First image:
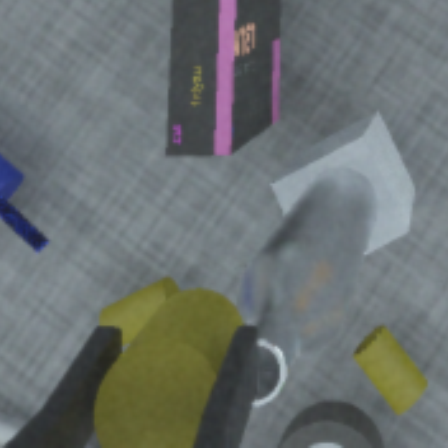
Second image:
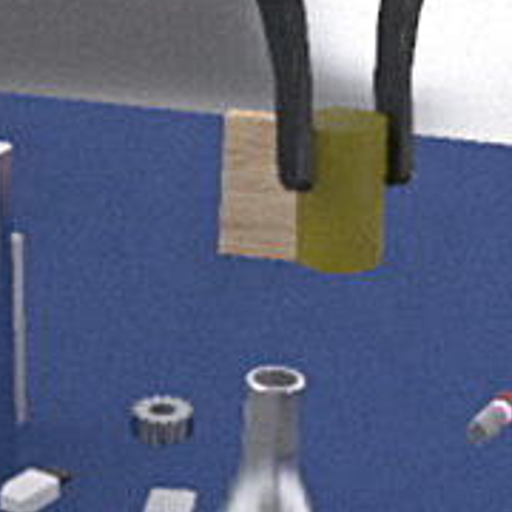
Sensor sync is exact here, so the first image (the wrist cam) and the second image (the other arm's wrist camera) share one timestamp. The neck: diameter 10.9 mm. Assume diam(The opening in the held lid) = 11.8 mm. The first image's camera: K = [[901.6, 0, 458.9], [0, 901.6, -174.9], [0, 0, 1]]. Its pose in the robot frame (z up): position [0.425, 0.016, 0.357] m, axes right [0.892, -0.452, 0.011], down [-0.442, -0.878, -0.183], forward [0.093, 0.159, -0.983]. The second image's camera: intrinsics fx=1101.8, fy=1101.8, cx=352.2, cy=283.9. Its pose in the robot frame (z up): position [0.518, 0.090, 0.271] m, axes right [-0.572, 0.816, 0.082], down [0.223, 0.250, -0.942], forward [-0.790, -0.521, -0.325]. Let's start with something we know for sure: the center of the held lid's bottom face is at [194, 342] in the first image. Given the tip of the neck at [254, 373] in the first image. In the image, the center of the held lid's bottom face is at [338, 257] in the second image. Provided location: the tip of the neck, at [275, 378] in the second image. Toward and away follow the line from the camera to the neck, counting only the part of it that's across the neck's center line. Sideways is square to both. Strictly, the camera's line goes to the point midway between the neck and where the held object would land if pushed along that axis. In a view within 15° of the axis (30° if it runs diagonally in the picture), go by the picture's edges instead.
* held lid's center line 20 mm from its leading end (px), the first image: [165, 393]
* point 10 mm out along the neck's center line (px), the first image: [241, 398]
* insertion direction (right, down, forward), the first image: [-0.01, 0.18, 0.98]
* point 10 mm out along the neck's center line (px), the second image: [278, 329]
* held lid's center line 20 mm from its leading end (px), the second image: [341, 145]
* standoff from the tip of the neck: 28.6 mm
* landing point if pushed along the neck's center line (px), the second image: [326, 408]
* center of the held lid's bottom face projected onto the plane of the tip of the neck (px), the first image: [239, 281]
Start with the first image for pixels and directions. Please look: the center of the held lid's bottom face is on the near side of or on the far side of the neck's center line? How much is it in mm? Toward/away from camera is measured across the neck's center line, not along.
near side, 10.9 mm
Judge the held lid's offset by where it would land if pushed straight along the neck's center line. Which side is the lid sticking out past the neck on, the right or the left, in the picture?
left
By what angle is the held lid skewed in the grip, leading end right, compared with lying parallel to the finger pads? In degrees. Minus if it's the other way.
-5
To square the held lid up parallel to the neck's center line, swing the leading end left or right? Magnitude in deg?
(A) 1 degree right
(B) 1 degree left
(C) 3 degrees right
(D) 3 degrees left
C
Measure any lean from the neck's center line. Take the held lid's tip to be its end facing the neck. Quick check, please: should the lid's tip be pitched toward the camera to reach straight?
Yes
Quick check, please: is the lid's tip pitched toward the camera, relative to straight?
No
